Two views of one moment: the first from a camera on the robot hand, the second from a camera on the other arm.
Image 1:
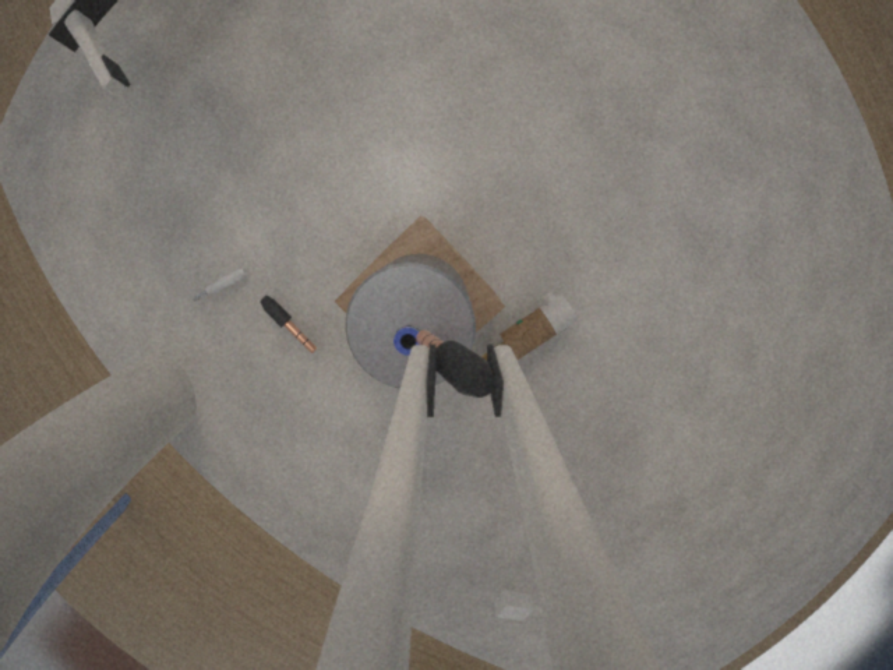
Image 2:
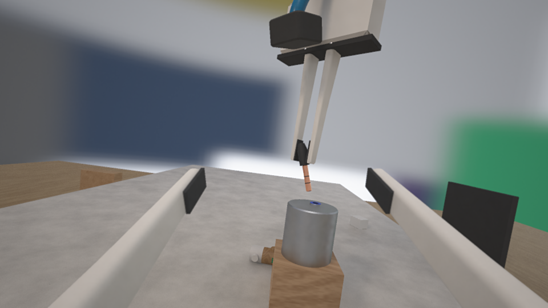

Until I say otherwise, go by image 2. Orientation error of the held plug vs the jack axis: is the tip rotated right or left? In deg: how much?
Right, 17°
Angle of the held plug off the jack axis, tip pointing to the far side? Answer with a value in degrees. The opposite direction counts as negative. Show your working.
If it were straight, the held plug would be seen about 80° from end-on
It's seen about 88° from end-on
Its tail end leans 88 - 80 = 8° to the far side, so its tip points to the near side
Answer: -8
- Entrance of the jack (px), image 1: (408, 341)
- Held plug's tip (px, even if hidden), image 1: (423, 337)
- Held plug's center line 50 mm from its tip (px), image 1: (474, 378)
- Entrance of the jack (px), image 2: (315, 203)
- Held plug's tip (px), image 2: (309, 191)
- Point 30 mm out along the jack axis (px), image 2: (319, 176)
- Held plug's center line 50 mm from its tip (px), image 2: (301, 147)
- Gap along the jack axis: 11.9 mm
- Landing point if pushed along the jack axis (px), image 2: (307, 201)
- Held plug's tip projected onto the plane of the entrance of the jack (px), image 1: (425, 329)
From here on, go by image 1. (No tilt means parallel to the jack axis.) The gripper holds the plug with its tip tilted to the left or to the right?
The tip is tilted to the left.
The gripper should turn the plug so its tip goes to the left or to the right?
So the tip goes to the right.
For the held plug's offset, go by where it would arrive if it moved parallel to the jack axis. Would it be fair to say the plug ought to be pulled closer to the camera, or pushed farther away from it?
pushed
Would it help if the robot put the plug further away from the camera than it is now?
Yes
